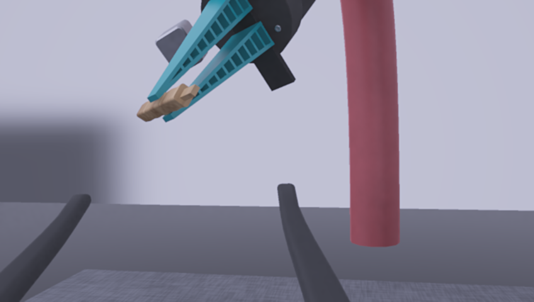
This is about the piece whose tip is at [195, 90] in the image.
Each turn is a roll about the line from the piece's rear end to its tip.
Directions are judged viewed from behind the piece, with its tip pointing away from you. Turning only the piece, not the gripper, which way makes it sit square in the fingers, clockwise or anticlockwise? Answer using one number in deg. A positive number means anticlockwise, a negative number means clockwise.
+18

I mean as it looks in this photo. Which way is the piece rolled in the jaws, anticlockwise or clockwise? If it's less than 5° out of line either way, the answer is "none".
anticlockwise

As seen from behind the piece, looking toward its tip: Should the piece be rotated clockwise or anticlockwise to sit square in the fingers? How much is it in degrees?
anticlockwise, 18°

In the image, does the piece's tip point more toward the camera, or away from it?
toward
